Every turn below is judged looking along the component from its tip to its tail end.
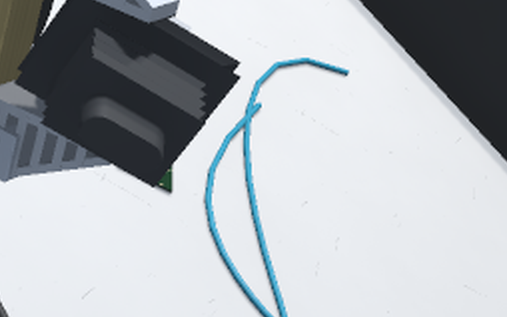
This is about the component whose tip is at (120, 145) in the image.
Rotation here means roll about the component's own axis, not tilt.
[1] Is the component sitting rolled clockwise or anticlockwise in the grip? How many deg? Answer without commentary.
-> Clockwise, 19 degrees
